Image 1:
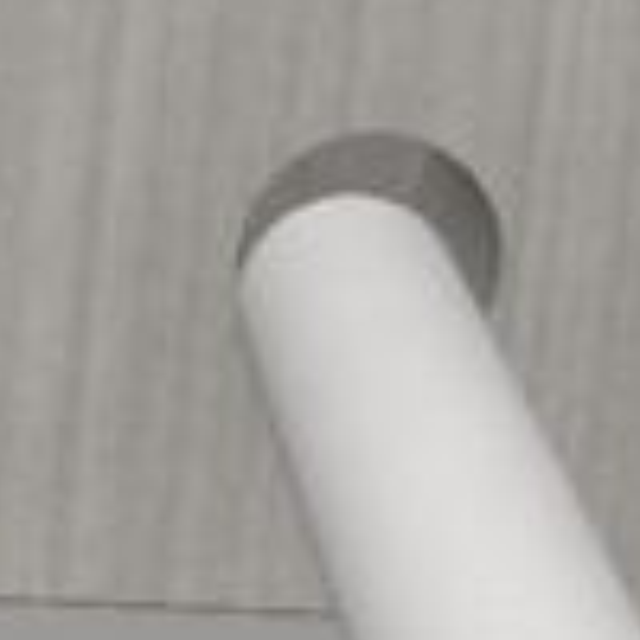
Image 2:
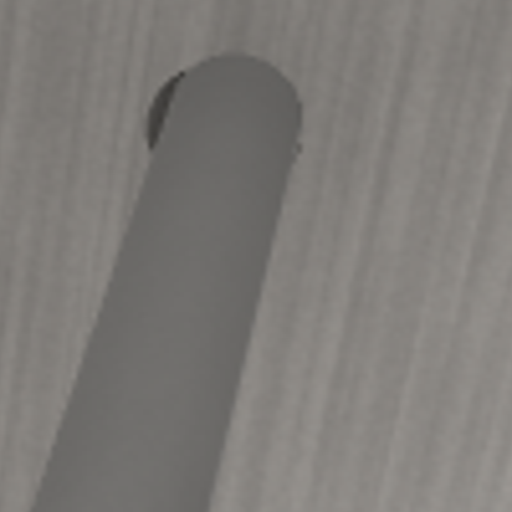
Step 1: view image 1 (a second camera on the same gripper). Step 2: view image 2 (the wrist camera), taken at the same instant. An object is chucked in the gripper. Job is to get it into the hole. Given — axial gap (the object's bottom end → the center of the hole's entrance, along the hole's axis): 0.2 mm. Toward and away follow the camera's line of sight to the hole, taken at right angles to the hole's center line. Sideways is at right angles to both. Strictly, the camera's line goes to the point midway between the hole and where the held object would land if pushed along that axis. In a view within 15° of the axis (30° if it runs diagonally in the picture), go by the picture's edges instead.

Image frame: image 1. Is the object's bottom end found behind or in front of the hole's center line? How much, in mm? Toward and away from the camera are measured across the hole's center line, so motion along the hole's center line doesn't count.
1.4 mm behind

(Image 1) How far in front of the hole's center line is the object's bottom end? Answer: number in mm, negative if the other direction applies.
-1.4

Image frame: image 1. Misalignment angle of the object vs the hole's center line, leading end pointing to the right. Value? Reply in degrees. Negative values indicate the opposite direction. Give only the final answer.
0
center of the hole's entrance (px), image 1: (371, 261)
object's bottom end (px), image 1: (348, 304)
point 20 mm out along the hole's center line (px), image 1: (435, 399)
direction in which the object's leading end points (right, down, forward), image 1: [-0.23, -0.24, 0.94]
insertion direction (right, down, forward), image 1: [-0.23, -0.24, 0.94]
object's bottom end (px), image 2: (236, 113)
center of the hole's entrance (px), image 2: (222, 134)
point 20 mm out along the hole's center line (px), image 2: (183, 267)
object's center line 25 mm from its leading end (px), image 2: (187, 283)
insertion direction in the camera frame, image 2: [0.14, -0.49, 0.86]
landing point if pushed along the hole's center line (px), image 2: (237, 112)
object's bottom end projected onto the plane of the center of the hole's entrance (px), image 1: (348, 303)
